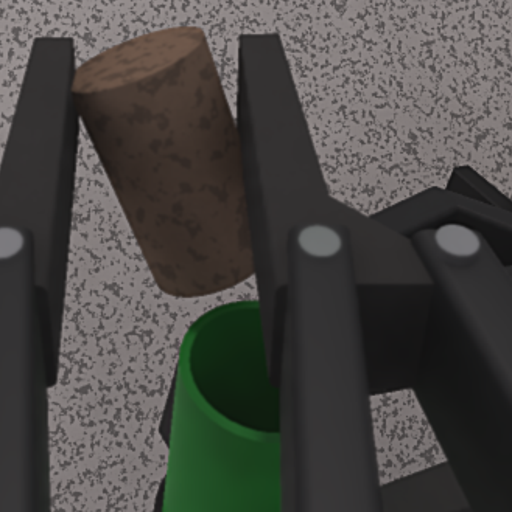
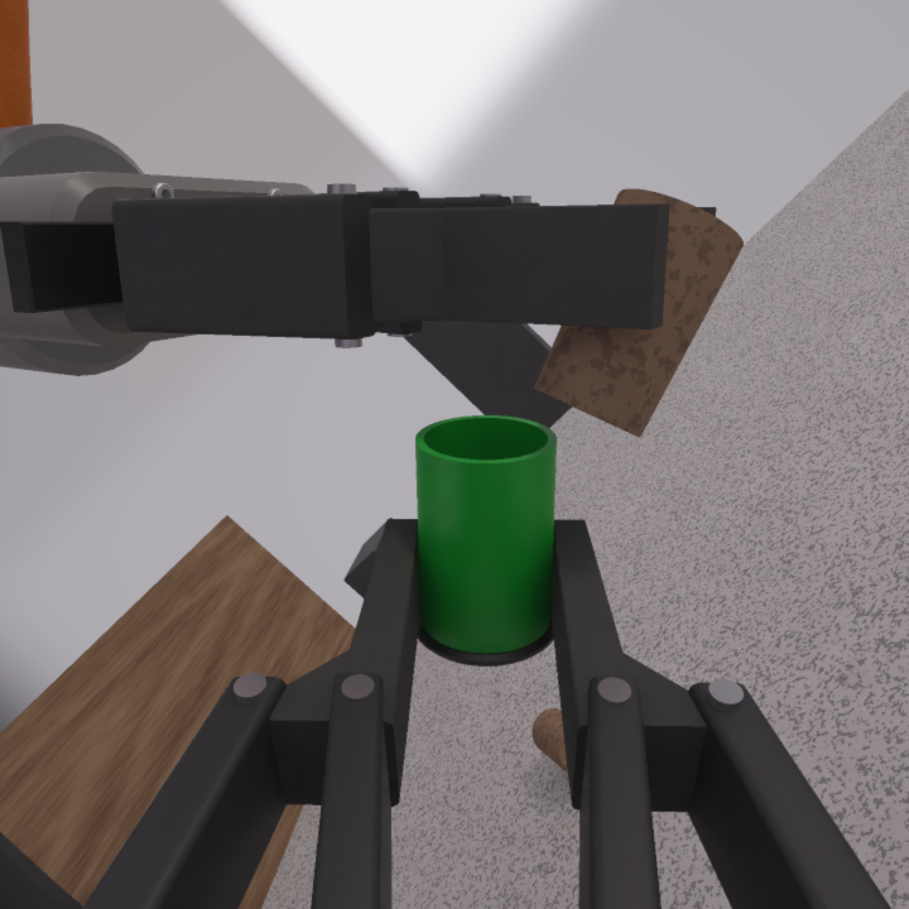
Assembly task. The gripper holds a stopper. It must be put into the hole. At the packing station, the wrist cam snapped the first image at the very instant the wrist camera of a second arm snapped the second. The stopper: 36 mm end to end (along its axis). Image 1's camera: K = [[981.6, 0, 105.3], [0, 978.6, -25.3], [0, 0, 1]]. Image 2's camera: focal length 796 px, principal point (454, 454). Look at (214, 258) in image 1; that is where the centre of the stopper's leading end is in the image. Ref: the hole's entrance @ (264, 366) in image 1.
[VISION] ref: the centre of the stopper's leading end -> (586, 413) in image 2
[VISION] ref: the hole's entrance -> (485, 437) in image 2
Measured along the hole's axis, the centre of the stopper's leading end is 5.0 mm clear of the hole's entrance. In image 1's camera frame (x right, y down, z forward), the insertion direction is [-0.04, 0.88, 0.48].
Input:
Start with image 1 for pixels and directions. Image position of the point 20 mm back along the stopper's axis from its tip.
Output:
(170, 148)
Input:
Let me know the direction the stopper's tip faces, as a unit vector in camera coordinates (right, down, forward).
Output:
[0.36, 0.91, 0.18]
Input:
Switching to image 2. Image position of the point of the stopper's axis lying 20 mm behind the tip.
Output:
(638, 306)
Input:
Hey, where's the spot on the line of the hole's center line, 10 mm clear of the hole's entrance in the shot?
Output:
(485, 383)
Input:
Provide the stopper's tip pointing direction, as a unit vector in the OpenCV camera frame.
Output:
[-0.42, 0.90, 0.11]
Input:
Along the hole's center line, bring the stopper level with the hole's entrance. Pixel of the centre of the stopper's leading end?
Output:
(585, 440)
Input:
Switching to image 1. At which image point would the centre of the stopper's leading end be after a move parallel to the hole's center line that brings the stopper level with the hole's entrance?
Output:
(211, 281)
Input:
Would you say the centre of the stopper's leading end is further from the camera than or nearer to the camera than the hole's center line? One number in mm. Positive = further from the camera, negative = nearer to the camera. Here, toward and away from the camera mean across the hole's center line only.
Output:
+14.5
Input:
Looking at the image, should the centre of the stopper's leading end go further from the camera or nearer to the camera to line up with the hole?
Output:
Nearer
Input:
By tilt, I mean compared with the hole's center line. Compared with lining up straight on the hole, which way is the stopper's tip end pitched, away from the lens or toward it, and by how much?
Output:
Toward the lens, 12°
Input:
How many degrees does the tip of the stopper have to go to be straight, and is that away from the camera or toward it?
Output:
12°, away from the camera
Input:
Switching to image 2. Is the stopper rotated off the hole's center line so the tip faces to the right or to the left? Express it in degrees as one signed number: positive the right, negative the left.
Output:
-24
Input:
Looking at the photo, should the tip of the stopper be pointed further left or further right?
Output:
It should be pointed further right.
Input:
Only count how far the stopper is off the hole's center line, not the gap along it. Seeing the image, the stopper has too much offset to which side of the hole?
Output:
The right
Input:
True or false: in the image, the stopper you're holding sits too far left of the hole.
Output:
False
